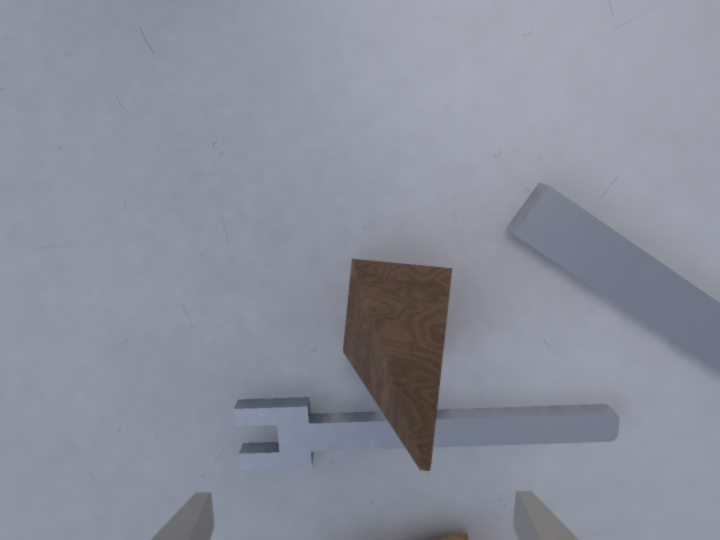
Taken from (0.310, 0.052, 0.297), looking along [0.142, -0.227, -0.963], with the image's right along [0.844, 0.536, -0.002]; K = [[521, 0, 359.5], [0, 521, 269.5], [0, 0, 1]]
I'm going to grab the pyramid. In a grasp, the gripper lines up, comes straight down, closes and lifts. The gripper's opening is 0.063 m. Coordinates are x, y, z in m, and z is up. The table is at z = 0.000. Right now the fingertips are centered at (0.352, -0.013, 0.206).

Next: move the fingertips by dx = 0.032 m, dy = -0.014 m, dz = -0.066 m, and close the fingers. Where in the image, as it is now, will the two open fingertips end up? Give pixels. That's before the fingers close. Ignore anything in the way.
(327, 442) and (510, 441)

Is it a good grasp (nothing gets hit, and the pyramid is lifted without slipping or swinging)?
Yes.
